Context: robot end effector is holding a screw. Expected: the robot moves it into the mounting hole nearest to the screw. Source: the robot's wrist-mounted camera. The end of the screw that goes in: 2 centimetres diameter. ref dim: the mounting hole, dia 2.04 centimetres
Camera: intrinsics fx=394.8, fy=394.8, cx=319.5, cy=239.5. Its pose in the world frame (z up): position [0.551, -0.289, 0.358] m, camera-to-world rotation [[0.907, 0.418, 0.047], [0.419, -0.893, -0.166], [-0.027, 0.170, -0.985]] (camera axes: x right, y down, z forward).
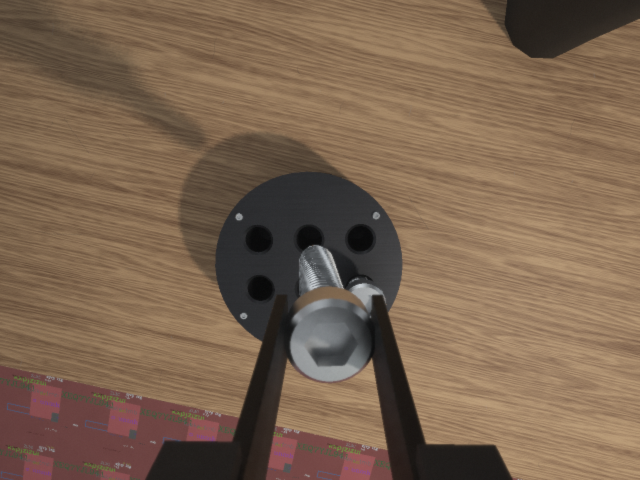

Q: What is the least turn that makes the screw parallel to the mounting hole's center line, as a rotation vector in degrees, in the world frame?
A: [-1, -6, 0]

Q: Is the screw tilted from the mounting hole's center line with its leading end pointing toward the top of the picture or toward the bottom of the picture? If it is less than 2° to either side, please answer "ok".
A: Up

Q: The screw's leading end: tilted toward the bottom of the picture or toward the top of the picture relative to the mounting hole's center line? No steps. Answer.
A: Up

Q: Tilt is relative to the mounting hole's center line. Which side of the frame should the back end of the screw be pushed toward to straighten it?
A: Left

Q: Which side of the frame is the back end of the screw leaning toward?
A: Right

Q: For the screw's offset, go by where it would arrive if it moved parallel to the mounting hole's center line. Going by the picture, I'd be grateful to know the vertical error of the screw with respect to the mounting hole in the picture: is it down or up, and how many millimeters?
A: Up, 1.8 mm

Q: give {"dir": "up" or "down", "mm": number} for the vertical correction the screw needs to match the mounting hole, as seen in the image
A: {"dir": "down", "mm": 1.8}

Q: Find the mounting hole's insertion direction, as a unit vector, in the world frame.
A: [0.00, 0.00, -1.00]

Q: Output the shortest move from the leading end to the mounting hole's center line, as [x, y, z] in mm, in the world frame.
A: [-6.9, -5.2, 0.0]

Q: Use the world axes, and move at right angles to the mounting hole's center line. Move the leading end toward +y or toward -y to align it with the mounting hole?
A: -y

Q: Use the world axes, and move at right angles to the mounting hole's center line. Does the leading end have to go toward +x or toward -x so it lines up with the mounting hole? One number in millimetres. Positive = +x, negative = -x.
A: -6.9

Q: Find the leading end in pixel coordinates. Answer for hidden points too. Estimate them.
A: [315, 261]

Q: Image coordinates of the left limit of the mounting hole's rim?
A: [296, 239]

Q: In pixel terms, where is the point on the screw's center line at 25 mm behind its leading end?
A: [318, 274]

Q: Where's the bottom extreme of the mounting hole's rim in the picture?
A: [309, 252]

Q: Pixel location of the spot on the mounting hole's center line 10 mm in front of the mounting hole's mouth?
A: [308, 241]

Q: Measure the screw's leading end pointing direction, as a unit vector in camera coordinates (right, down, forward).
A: [-0.06, -0.22, 0.97]

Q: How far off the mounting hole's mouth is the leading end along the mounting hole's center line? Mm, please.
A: Hard to tell when looking along the axis: about 61 to 93 mm. A look from the side would settle it.

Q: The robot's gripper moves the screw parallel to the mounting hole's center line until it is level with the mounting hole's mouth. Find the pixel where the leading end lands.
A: [319, 237]
